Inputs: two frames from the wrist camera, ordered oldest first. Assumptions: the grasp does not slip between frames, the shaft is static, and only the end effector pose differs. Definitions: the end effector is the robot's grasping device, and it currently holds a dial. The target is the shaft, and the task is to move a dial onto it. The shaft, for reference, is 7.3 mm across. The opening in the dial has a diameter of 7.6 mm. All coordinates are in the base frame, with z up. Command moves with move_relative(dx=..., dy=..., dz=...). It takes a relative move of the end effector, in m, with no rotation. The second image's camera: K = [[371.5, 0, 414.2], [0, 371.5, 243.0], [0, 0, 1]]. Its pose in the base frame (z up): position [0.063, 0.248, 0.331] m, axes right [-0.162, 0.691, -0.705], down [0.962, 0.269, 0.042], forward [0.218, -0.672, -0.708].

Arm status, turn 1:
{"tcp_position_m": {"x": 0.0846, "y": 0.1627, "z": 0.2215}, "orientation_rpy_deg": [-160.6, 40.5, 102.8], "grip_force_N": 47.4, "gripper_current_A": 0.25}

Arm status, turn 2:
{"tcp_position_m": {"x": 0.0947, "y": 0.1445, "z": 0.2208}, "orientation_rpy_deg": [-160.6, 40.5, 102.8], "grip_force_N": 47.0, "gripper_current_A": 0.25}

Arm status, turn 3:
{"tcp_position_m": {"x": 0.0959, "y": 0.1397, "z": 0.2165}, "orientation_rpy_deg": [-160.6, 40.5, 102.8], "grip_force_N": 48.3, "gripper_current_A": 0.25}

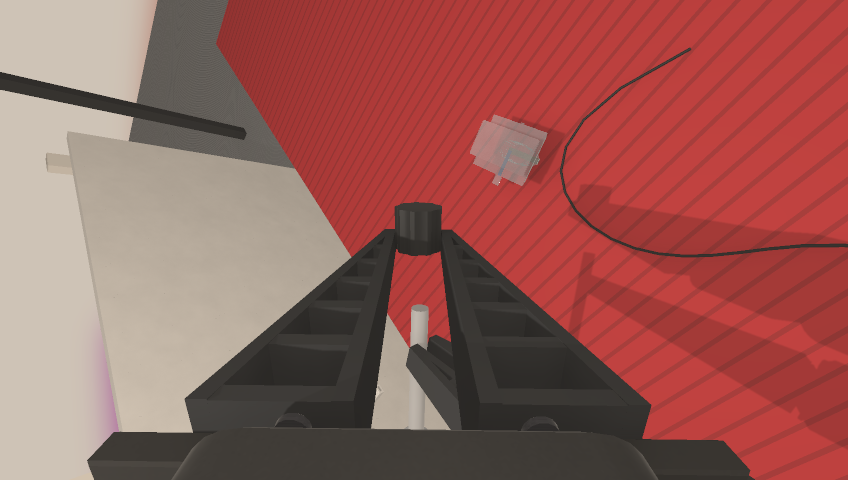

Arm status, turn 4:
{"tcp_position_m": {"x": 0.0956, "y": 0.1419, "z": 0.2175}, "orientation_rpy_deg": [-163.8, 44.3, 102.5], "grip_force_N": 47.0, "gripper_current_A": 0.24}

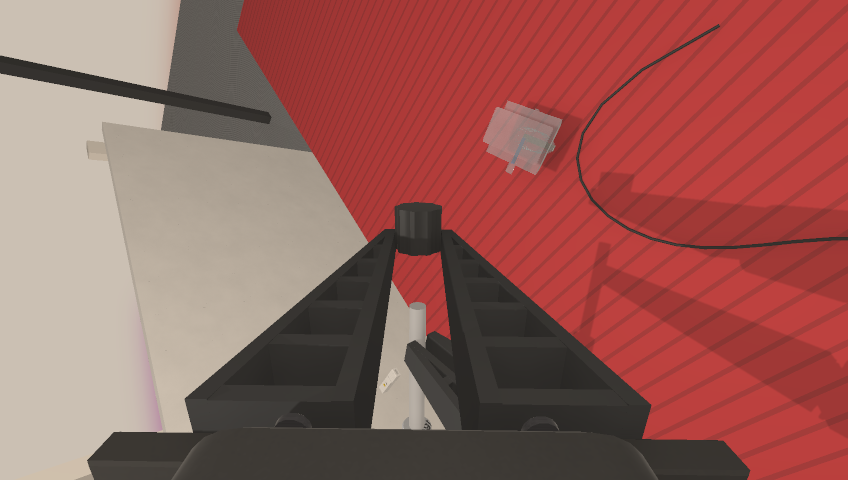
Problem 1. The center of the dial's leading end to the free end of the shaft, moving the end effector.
move_relative(dx=0.0249, dy=0.0030, dz=-0.0025)
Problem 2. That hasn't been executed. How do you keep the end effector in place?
move_relative(dx=0.0000, dy=0.0000, dz=0.0000)
